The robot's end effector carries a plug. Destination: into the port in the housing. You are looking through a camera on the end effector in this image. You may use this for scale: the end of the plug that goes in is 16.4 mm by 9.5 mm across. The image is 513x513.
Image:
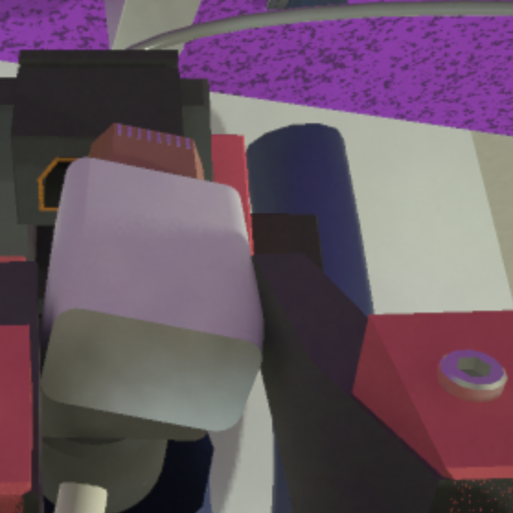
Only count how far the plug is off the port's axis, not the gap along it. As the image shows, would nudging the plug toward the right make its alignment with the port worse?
Yes
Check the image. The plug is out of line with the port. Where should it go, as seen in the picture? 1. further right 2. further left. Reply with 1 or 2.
2
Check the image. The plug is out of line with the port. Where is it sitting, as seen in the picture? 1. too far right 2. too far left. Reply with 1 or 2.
1
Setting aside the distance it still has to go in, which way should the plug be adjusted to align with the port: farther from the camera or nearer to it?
Farther
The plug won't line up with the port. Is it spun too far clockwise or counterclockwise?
It's spun 11° too far clockwise.
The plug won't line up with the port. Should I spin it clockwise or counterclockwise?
Spin it 11° counterclockwise.
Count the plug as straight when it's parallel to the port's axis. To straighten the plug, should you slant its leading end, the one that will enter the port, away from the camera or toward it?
toward
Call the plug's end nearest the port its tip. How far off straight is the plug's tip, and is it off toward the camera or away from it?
17°, away from the camera
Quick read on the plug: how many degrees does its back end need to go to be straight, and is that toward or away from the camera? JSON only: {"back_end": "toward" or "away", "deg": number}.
{"back_end": "away", "deg": 17}
